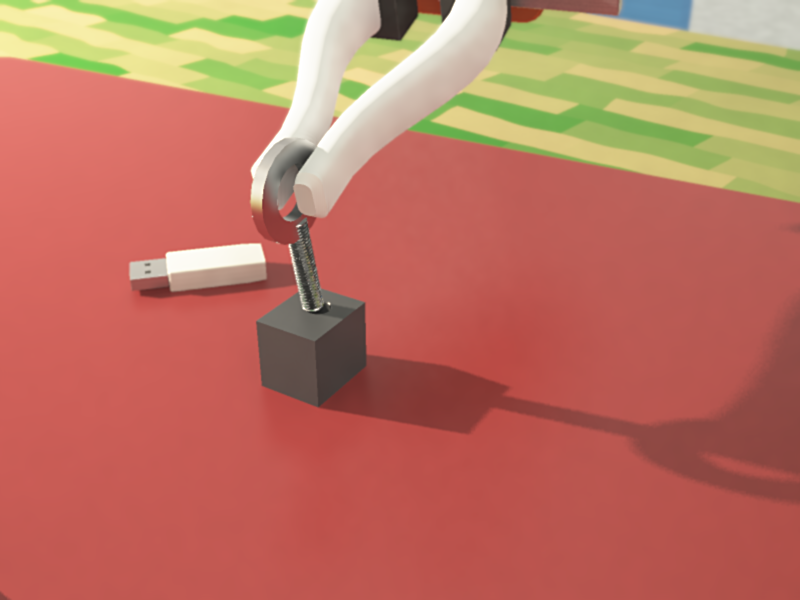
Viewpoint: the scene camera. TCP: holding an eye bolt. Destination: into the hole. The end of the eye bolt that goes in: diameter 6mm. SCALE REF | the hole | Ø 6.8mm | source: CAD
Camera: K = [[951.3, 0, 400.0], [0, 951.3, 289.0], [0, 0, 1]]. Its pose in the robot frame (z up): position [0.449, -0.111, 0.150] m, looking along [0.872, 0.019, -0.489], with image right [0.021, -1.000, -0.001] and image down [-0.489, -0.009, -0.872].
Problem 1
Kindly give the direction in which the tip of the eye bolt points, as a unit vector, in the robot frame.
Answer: [0.16, -0.10, -0.98]
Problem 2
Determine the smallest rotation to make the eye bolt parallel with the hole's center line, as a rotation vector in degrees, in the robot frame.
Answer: [6, 9, 0]
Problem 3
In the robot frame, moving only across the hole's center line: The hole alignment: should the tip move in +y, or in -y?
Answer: -y
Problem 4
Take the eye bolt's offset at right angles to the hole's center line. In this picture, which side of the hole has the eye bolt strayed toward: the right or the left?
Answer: It has strayed toward the left.
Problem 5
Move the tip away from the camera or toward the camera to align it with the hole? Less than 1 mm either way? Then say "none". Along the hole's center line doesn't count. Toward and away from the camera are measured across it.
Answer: none
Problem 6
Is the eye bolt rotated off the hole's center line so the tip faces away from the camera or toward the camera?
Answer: away
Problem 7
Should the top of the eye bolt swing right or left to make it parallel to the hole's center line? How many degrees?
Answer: right, 7°
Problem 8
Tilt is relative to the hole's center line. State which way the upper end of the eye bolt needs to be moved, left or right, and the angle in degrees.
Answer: Right, 7 degrees
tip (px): (313, 305)
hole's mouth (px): (318, 307)
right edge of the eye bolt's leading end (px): (323, 303)
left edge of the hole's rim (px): (305, 308)
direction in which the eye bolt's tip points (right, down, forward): [0.11, 0.78, 0.61]
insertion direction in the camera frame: [0.00, 0.87, 0.49]
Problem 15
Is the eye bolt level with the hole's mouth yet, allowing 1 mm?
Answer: yes
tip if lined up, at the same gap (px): (318, 305)
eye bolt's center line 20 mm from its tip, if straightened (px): (309, 238)
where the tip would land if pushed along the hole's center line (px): (313, 307)
